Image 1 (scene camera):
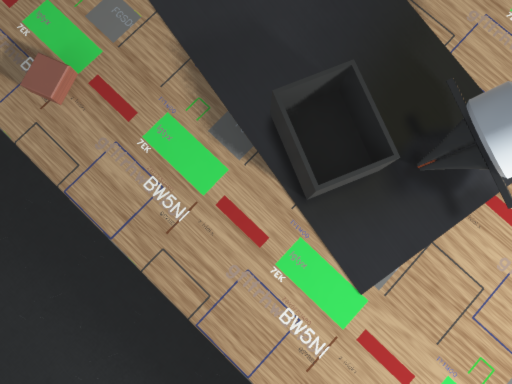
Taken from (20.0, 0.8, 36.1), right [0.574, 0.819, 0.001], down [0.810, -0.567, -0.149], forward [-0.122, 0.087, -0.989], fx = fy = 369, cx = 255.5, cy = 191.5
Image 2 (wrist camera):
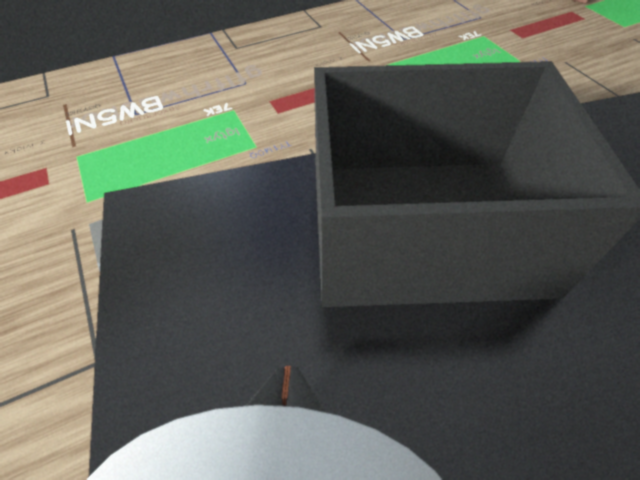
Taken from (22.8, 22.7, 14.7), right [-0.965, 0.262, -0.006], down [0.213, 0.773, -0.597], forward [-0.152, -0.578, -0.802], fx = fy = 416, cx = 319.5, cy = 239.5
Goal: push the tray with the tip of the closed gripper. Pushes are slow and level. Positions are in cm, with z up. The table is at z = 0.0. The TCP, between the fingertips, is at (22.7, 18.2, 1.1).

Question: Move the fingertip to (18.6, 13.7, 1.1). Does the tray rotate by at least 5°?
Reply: Yes.

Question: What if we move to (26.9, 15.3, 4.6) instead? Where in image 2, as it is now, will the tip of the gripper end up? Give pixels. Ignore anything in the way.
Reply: (115, 281)
